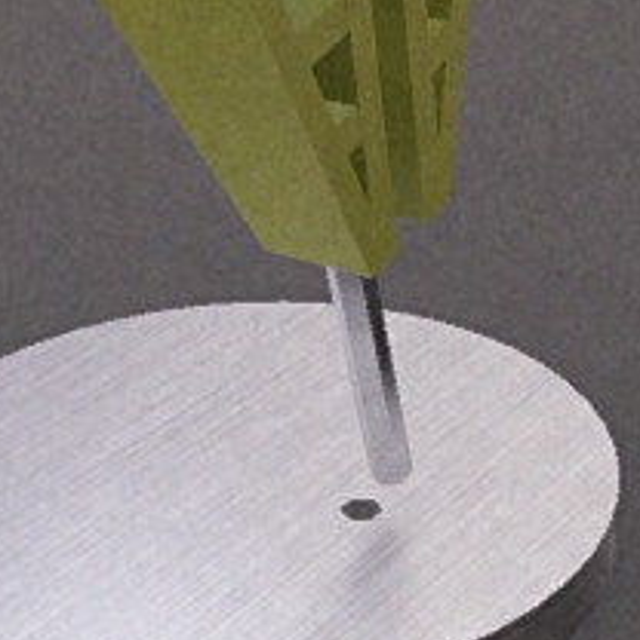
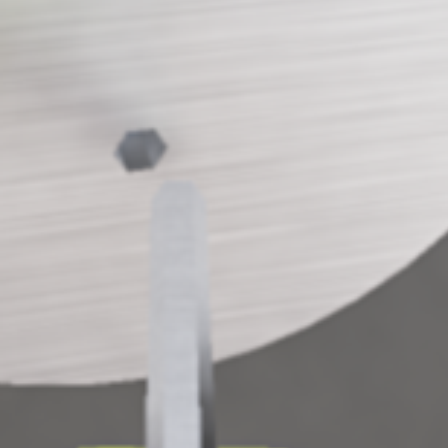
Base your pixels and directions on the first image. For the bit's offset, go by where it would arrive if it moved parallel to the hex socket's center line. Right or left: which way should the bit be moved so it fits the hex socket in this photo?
left
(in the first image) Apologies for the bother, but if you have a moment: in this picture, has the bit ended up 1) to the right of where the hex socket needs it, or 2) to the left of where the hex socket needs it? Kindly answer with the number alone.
1
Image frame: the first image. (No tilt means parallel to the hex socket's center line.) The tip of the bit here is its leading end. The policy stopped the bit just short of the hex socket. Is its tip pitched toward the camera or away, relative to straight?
Its tip is pitched away from the camera.
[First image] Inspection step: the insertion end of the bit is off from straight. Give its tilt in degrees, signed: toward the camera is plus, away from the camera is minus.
-10.9°
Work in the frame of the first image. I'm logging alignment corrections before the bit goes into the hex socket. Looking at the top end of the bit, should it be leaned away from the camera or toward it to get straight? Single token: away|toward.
away
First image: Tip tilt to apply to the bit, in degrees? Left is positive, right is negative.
+7.8°
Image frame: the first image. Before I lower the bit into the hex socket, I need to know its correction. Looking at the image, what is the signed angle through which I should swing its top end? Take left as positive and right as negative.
-7.8°
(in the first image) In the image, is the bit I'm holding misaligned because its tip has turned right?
Yes
